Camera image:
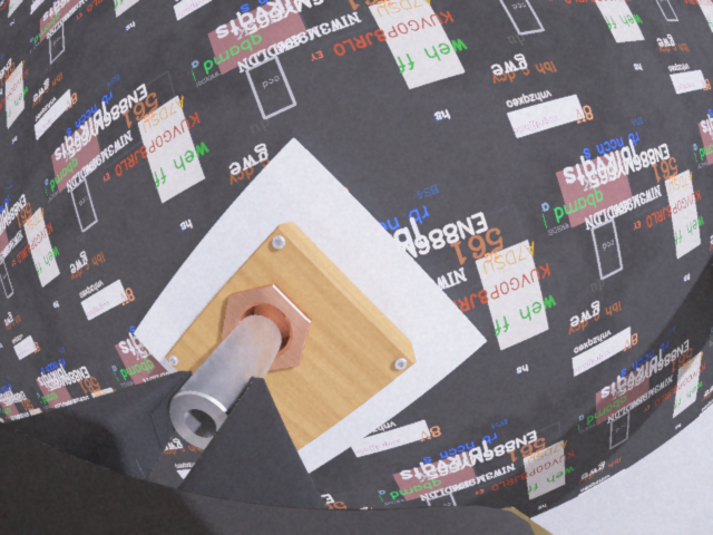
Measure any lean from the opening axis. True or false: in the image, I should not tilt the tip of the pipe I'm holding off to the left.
True
